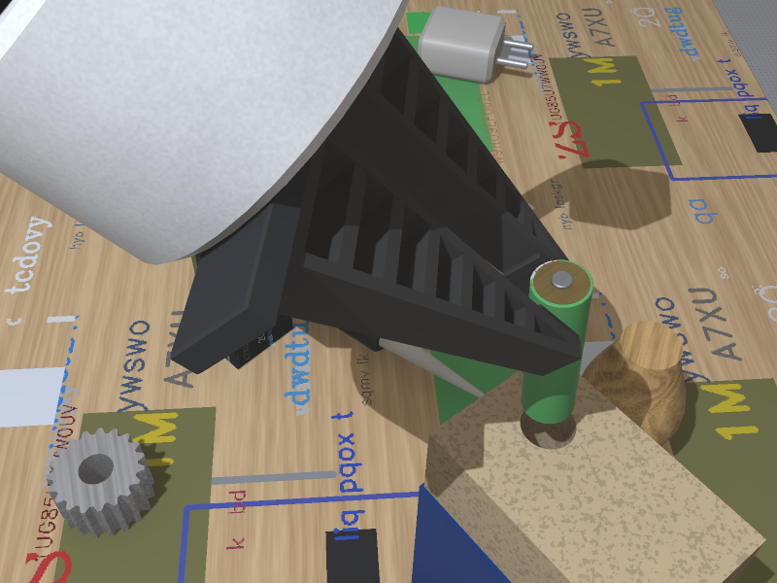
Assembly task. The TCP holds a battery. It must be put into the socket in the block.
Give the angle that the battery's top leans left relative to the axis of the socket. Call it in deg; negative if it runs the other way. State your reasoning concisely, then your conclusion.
Tip at [547, 401]
50 mm back along its center line: [561, 282]
If it were straight, that would be at [580, 278]
The difference has a component of 17.1 px left
At about 4.46 px/mm, that's 17.1 / 4.46 = 3.8 mm
Its top leans asin(3.8 / 50) = 4° that way, so its tip points right
Answer: 4
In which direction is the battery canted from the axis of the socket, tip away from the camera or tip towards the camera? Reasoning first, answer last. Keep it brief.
Tip at [547, 401]
50 mm back along its center line: [561, 282]
If it were straight, that would be at [580, 278]
The difference has a component of 7.4 px towards the camera
At about 3.21 px/mm, that's 7.4 / 3.21 = 2.3 mm
Its top leans asin(2.3 / 50) = 3° that way, so its tip points away from the camera
Answer: away
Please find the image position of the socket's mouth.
[548, 424]
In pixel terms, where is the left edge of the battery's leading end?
[521, 395]
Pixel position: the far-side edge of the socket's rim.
[554, 402]
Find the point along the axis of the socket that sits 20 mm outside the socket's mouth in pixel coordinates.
[559, 383]
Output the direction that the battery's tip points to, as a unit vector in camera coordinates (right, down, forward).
[0.06, 0.63, 0.77]
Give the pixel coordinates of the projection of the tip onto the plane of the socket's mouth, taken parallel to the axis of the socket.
[542, 421]
